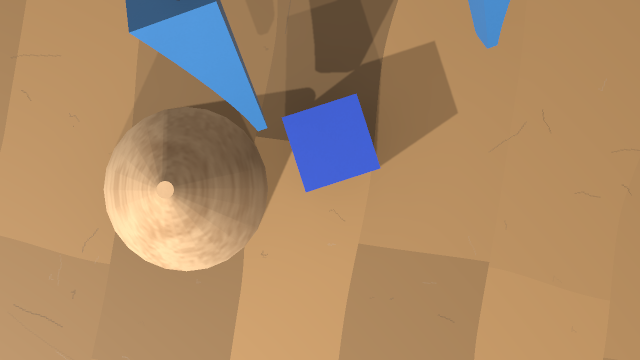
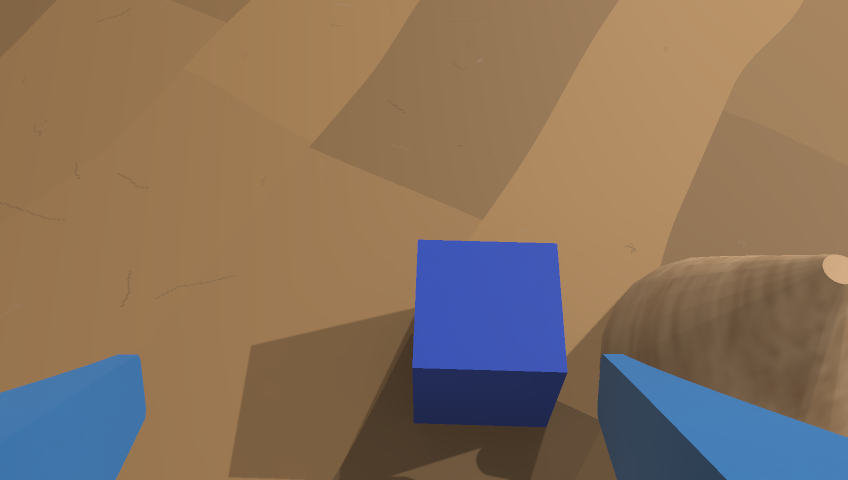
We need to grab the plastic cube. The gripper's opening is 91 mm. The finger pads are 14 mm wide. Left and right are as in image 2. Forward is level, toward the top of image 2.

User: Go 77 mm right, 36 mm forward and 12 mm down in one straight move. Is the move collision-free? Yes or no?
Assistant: No
